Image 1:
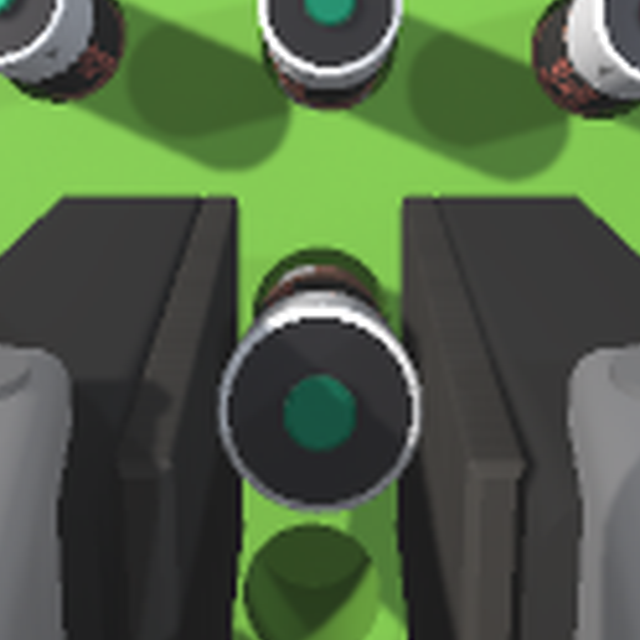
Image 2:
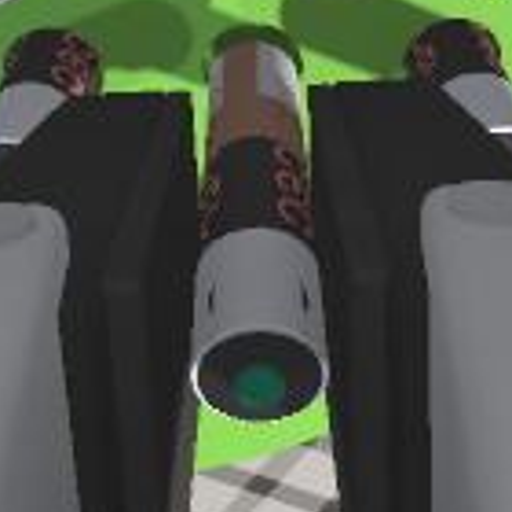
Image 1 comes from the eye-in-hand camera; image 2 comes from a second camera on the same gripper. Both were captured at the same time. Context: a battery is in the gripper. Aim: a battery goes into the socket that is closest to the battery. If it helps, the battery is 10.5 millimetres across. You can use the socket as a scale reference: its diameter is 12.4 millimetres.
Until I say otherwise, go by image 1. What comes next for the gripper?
It's lined up and straight, so guide it straight in.
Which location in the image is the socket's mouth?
(320, 316)
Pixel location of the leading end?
(319, 325)
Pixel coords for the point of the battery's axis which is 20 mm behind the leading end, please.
(319, 353)
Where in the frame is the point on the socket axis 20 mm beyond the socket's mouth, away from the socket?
(319, 341)
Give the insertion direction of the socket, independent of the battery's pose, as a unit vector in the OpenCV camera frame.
[0.00, 0.04, 1.00]
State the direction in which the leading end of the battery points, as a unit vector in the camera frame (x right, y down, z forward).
[0.00, 0.04, 1.00]
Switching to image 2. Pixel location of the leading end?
(253, 79)
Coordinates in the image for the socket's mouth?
(253, 67)
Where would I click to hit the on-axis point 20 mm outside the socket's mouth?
(255, 164)
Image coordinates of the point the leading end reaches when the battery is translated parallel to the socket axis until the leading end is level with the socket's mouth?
(253, 64)
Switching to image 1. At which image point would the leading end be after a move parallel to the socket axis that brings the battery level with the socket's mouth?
(320, 321)
